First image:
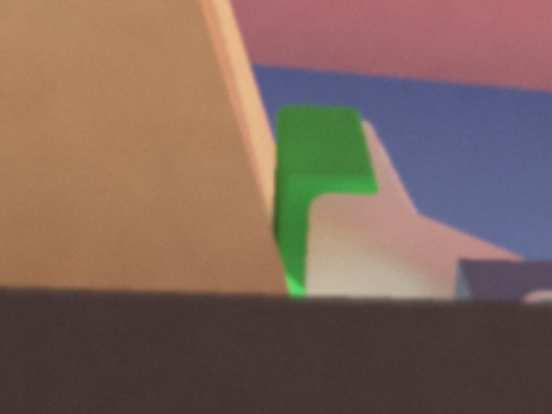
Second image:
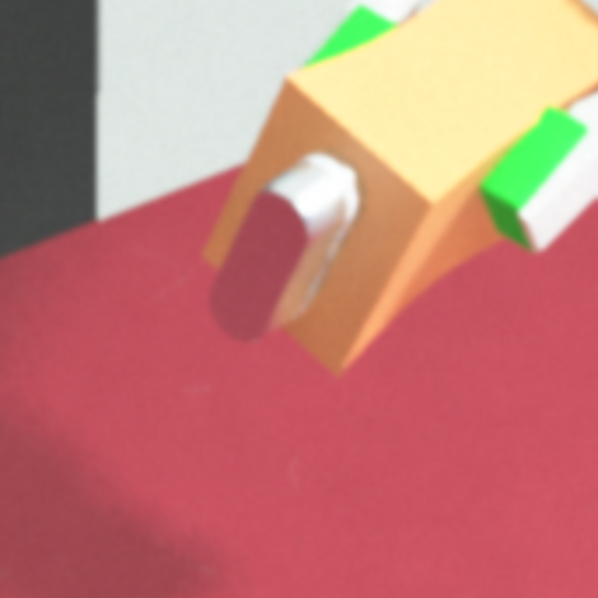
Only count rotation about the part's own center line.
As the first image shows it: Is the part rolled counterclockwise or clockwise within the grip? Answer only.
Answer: Counterclockwise
